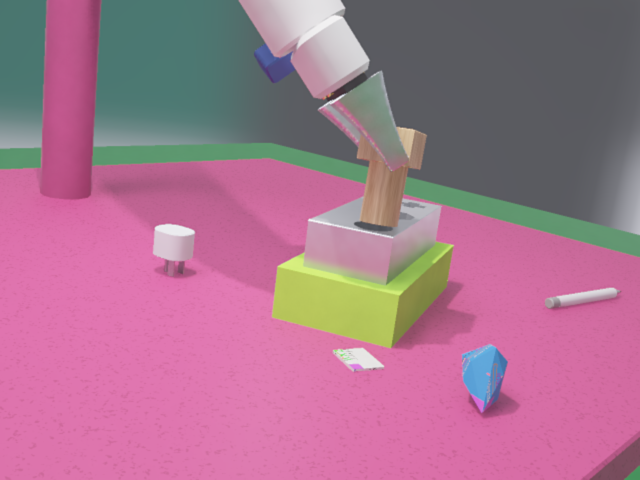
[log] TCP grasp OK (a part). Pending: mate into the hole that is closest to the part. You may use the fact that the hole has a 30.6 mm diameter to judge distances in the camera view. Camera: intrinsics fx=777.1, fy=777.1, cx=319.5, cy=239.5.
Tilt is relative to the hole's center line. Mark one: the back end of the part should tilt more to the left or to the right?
left
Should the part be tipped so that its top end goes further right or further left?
left
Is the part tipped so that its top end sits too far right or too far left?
right
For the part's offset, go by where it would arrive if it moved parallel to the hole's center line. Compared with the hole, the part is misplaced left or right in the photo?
Right
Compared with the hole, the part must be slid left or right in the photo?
Left
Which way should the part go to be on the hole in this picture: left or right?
left
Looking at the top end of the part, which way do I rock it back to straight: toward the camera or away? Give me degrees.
Toward the camera, 9°
